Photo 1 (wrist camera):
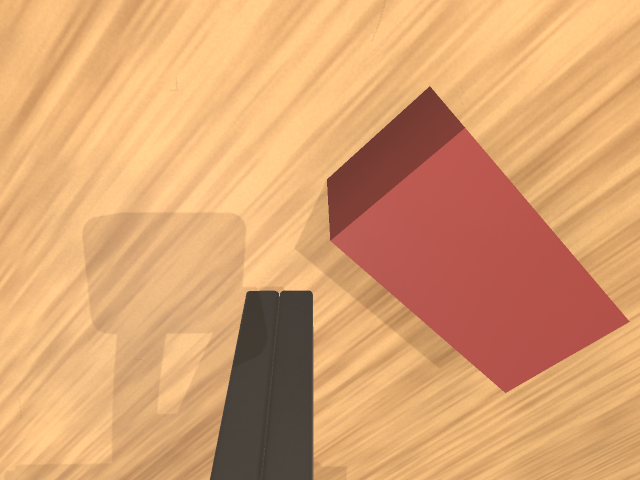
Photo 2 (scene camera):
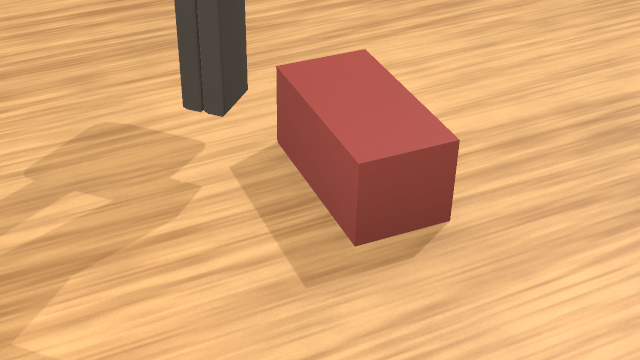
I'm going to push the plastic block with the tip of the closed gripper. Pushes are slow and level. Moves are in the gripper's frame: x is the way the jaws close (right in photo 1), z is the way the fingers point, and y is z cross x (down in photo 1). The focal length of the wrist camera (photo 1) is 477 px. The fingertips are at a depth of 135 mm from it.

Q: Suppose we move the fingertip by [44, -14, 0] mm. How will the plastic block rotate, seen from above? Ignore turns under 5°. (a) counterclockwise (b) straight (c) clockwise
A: c
